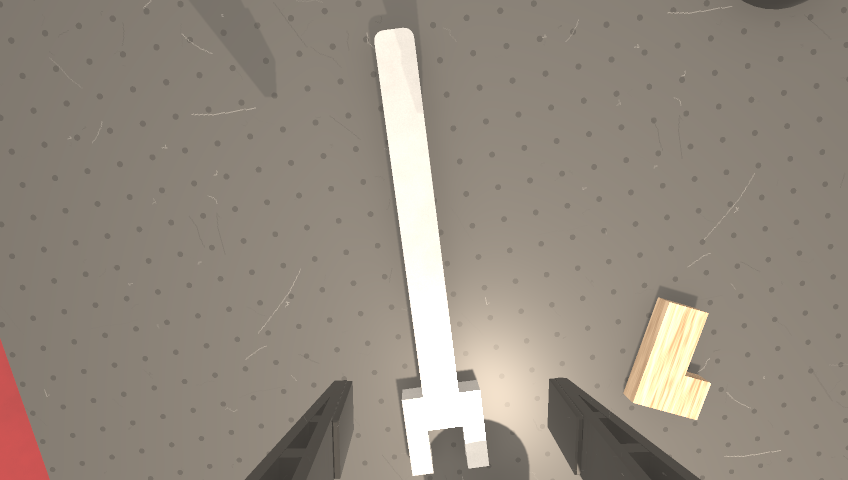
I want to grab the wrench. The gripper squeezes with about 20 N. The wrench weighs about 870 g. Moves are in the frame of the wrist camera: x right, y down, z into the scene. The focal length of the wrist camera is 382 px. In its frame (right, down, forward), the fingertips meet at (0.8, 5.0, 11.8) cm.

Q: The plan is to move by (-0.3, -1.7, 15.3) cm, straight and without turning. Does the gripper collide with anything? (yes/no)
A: yes

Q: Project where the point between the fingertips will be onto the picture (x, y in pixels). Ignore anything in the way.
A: (432, 286)

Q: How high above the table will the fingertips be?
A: -1.0 cm

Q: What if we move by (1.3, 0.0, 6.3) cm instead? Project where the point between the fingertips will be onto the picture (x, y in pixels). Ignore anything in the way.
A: (468, 346)

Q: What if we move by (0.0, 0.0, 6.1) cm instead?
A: (441, 347)

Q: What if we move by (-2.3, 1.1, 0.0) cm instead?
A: (376, 440)

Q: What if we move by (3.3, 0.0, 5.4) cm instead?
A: (515, 351)

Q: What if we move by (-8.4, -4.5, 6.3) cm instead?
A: (264, 250)

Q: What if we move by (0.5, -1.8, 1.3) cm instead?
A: (462, 334)

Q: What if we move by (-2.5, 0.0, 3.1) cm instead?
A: (382, 369)

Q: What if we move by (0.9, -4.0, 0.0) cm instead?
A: (479, 272)
